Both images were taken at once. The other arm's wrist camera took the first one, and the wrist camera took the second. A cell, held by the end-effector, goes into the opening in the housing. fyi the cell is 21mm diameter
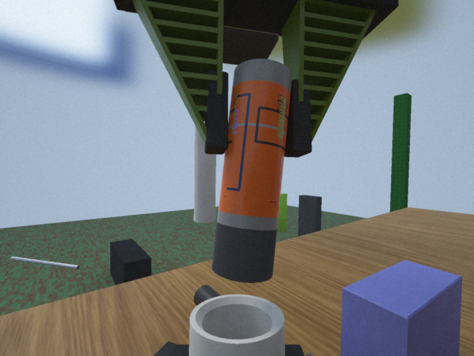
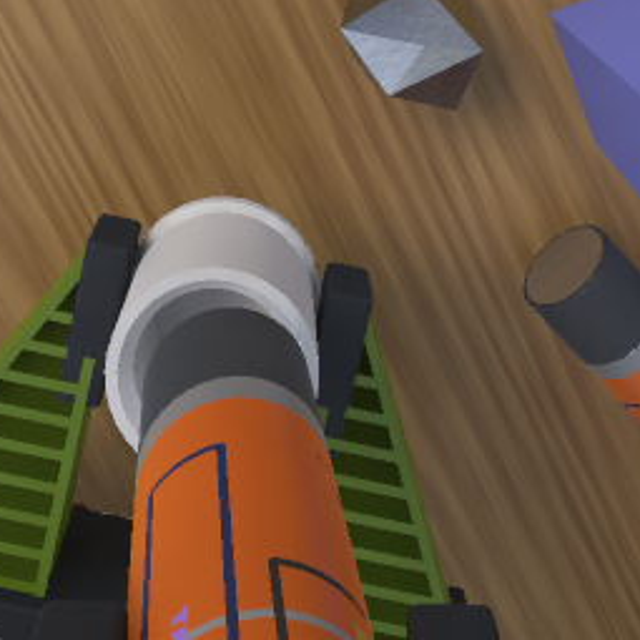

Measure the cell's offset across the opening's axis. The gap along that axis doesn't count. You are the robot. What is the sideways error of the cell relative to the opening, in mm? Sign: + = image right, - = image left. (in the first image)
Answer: +1.6 mm

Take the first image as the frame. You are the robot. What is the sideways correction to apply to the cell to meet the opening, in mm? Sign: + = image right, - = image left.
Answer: -1.6 mm

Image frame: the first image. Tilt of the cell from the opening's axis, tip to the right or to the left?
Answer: Left

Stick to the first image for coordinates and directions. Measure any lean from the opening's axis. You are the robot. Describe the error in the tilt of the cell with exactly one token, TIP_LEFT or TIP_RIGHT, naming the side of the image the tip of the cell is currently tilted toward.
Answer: TIP_LEFT

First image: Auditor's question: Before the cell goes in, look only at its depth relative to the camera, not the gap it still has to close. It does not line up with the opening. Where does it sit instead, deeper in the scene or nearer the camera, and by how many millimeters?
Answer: Deeper in the scene, 4.8 mm

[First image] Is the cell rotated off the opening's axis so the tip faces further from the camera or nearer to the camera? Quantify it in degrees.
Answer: Further, 2°

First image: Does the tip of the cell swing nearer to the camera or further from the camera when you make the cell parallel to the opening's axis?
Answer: Nearer

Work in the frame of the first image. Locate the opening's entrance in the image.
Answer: (237, 313)

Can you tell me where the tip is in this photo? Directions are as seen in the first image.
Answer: (241, 271)

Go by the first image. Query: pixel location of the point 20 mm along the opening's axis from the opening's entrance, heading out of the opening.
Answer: (237, 249)

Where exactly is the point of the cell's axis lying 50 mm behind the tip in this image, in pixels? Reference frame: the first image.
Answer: (256, 128)

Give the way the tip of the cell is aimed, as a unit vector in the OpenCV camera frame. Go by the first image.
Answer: [-0.11, 0.99, -0.06]

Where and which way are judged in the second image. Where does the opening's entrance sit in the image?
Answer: (212, 375)

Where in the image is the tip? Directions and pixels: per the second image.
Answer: (226, 387)

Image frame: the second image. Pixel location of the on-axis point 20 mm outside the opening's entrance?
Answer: (200, 461)

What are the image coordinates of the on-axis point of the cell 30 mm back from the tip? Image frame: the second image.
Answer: (242, 566)

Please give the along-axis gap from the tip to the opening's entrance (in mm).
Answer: 11.8 mm

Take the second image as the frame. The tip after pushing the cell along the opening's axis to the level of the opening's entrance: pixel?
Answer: (231, 343)

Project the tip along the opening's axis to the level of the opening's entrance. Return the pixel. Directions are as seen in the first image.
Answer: (242, 306)
